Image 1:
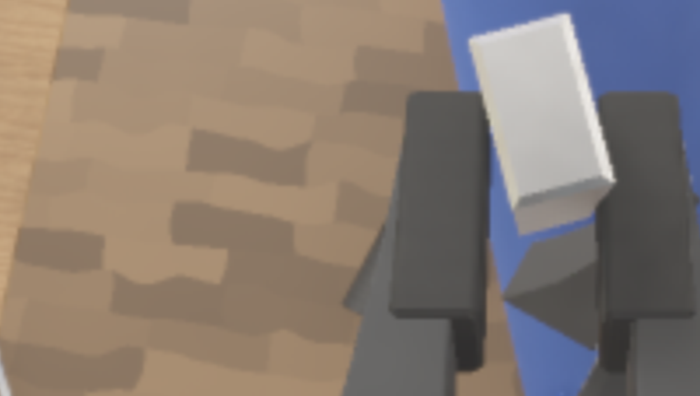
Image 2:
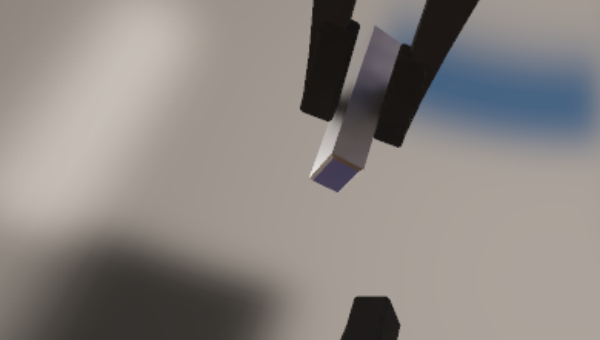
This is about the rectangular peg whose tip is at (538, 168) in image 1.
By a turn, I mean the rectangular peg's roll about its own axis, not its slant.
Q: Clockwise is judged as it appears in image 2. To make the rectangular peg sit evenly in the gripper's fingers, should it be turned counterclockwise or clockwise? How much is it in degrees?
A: Counterclockwise, 15.1°

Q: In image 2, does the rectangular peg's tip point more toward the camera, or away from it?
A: Toward

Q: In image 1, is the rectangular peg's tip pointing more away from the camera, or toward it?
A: Away
